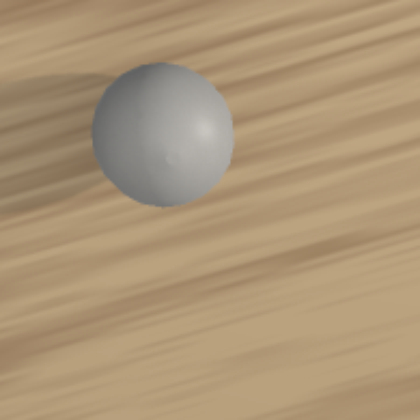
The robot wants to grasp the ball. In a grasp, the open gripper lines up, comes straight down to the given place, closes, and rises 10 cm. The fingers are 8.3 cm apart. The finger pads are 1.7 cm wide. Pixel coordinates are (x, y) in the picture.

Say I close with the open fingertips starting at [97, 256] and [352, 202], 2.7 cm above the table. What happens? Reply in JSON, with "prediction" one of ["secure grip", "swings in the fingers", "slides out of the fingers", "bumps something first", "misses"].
{"prediction": "misses"}
